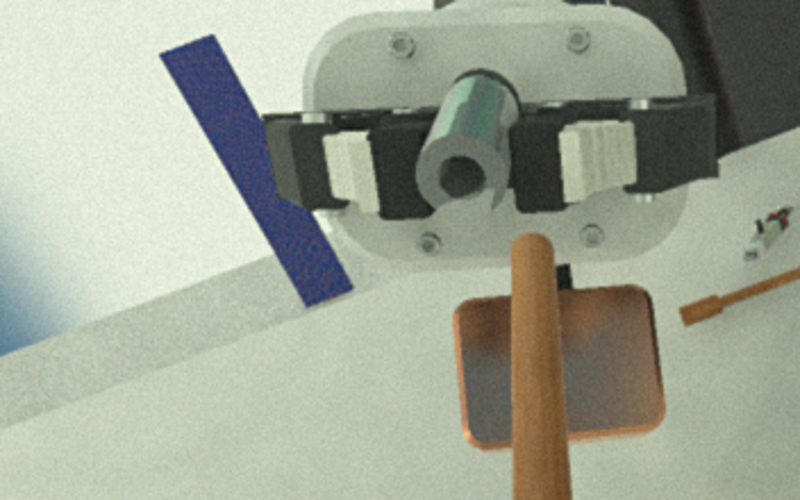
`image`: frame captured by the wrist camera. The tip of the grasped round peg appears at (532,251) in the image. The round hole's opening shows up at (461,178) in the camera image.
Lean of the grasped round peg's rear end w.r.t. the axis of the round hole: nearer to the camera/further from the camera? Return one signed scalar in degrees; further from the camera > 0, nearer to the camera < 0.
+7

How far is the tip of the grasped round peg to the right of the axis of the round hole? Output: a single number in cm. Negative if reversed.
+1.06

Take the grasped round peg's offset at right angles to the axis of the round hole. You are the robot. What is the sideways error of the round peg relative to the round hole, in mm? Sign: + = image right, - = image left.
+10.6 mm

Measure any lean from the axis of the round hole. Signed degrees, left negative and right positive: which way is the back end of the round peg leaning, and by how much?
+5°

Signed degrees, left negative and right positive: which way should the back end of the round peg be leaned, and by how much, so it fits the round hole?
-5°

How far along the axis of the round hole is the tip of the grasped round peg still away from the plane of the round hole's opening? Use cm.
2.46 cm

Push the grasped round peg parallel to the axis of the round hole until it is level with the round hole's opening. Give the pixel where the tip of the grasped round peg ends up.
(539,178)

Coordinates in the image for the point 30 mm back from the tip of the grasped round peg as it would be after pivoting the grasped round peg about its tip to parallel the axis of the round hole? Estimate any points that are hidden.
(518,390)
